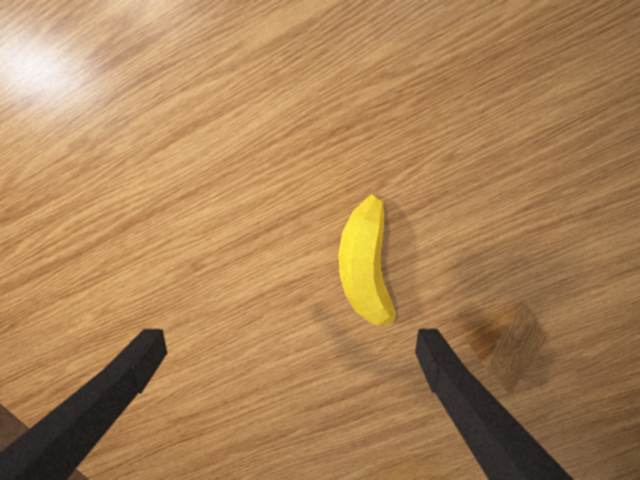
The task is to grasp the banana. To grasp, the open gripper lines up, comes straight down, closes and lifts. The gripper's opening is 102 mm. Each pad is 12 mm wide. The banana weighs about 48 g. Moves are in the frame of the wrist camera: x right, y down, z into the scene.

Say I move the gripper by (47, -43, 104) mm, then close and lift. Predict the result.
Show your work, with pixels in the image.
Open fingertips: (299, 237) and (436, 237)
Their height above the table: 5 mm
Way in: clear.
The fingers overlap it by 21 mm from their tips.
Width at the pads: 31 mm
Once gripped, the pads press on it about 10° from head-on.
Weight: about 48 g
Center of mass: (366, 270), 26 mm horizontally from the middle of where it's gripped
The pads can hold that.
Answer: It's held firmly, and lifts cleanly.

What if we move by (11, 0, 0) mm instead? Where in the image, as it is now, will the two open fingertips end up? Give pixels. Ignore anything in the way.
(193, 341) and (443, 340)

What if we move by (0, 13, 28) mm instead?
(194, 349) and (398, 349)
